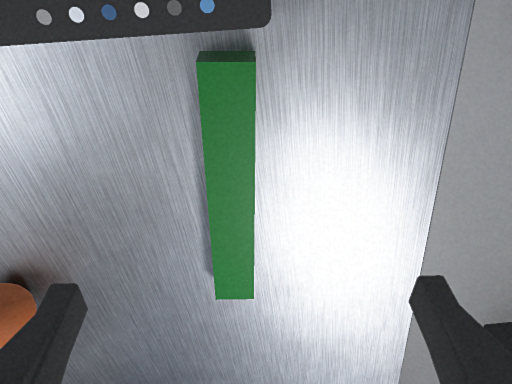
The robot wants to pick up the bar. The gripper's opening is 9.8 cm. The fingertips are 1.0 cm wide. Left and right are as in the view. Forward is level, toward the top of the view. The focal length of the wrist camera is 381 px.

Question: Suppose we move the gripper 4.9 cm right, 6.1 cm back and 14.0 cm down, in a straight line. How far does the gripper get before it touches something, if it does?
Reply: About 14.8 cm
